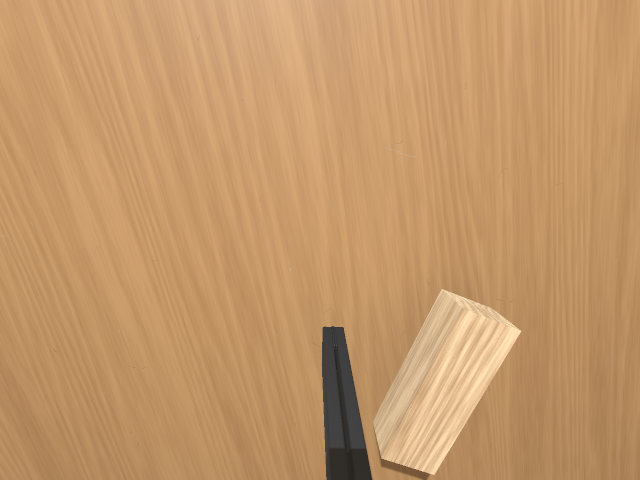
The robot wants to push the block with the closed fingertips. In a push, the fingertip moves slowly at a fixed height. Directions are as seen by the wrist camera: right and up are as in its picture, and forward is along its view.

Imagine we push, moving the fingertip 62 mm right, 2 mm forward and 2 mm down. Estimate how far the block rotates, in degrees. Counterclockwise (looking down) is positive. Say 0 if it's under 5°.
-29

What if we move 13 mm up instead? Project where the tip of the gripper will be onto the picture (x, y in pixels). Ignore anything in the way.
[332, 318]
